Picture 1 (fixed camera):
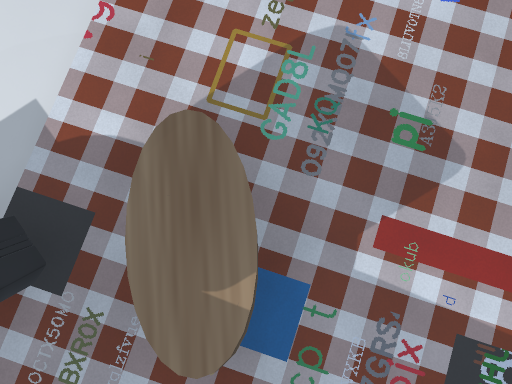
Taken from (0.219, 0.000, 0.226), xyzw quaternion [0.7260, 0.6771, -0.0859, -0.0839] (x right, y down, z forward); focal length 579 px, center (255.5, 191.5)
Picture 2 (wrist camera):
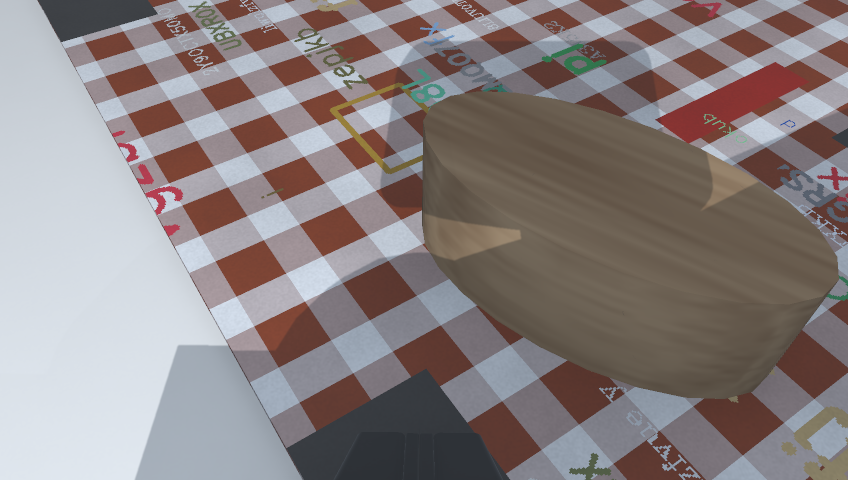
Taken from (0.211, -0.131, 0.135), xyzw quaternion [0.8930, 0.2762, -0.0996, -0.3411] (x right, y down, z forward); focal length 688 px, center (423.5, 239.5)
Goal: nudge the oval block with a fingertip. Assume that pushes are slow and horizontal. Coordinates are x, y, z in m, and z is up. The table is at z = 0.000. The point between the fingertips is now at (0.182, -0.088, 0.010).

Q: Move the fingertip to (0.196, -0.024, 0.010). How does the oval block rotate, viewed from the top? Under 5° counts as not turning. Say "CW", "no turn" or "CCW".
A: CCW

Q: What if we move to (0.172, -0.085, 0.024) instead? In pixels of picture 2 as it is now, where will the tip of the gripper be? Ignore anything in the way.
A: (380, 399)

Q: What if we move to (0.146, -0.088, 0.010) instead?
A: (272, 377)
